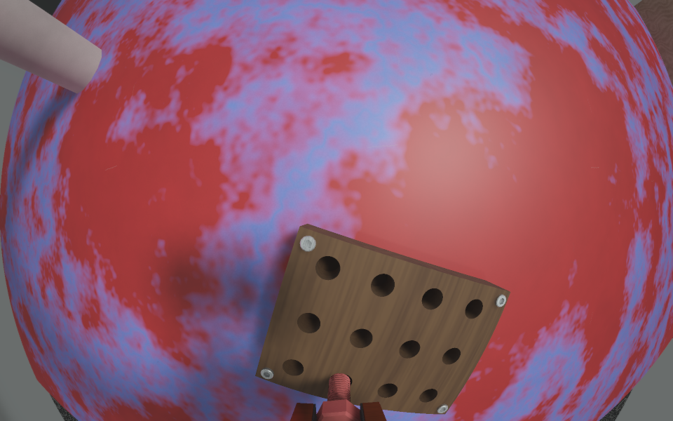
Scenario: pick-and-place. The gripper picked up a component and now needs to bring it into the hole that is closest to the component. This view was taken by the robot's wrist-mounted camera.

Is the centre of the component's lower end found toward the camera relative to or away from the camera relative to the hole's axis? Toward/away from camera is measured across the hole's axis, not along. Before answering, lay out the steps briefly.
Tip at x=339, y=380, hole at x=341, y=381
Gap along the axis ≈ 0.3 mm
Pushed straight in, it lands at x=339, y=379
Its miss has a component of 1.7 px toward the camera
Scale that way ≈ 1.51 px/mm
Offset = 1.7 / 1.51 = 1.1 mm
Answer: toward
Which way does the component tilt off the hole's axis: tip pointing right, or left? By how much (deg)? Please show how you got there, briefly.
Tip at x=339, y=380
20 mm back along its center line: x=338, y=408
If it were straight, that would be at x=339, y=408
The difference has a component of 1.0 px left
At about 2.46 px/mm, that's 1.0 / 2.46 = 0.4 mm
Its tail end leans asin(0.4 / 20) = 1° that way, so its tip points right
Answer: right, 1°
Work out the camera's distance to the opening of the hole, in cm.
12.8 cm
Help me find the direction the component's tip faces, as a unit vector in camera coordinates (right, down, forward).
[0.03, 0.00, 1.00]
